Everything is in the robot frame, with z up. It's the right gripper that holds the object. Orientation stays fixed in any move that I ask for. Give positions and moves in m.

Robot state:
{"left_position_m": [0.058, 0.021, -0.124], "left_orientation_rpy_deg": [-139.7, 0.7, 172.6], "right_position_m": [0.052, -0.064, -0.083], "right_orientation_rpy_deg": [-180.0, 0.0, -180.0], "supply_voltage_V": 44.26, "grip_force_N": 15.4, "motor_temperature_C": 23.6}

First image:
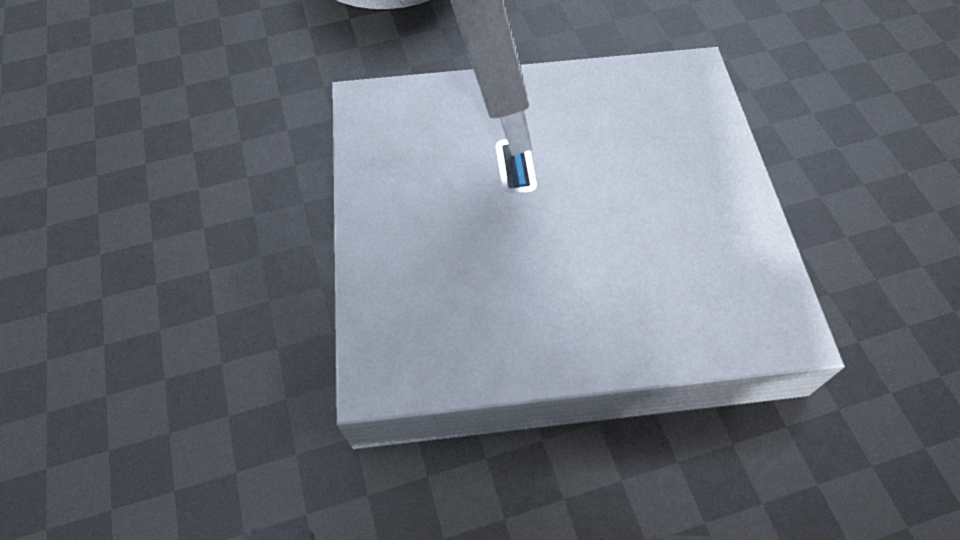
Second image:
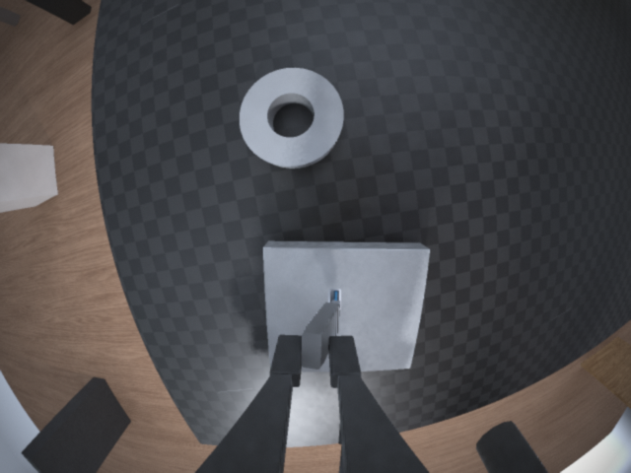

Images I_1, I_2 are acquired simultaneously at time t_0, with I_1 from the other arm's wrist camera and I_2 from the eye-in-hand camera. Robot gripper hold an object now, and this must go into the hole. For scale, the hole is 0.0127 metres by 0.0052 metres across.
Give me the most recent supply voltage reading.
44.26 V

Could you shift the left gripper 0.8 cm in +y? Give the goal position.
[0.058, 0.029, -0.124]
